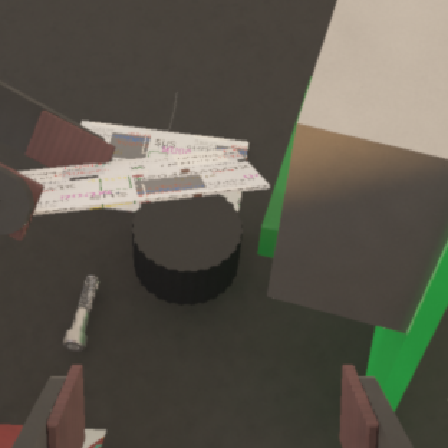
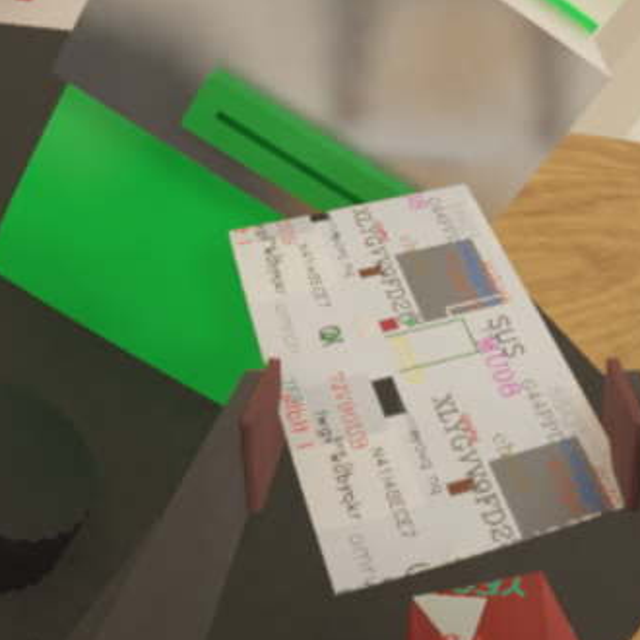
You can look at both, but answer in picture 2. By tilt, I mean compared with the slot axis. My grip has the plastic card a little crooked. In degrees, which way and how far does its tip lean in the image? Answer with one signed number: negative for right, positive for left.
24°

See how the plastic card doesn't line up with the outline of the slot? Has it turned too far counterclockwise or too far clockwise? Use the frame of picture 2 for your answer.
counterclockwise

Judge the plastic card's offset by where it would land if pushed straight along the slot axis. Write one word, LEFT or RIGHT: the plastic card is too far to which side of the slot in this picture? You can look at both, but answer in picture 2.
RIGHT

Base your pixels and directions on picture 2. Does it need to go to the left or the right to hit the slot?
left

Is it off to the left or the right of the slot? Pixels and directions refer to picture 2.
right

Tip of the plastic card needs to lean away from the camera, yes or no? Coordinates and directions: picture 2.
Yes

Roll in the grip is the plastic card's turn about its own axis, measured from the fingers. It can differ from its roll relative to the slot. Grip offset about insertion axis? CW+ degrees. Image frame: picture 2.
+3°
